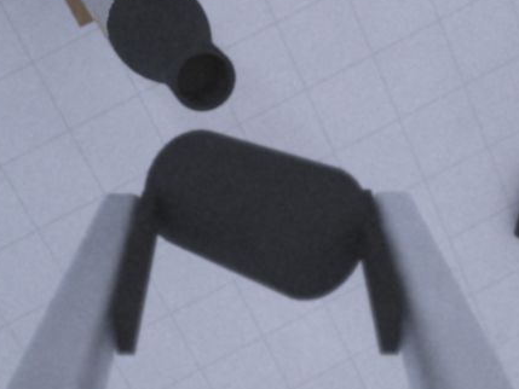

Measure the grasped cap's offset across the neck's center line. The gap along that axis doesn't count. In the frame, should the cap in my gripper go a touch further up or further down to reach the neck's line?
up
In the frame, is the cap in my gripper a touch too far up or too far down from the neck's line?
down
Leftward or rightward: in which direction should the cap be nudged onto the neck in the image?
Rightward
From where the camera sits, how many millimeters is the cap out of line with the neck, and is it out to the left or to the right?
6.6 mm, to the left
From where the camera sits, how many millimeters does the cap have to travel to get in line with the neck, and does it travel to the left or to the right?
6.6 mm, to the right
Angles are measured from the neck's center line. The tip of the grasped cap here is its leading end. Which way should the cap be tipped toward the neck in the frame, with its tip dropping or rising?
rising
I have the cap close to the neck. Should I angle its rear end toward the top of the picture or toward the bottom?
Bottom
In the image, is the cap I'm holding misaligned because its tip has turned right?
No
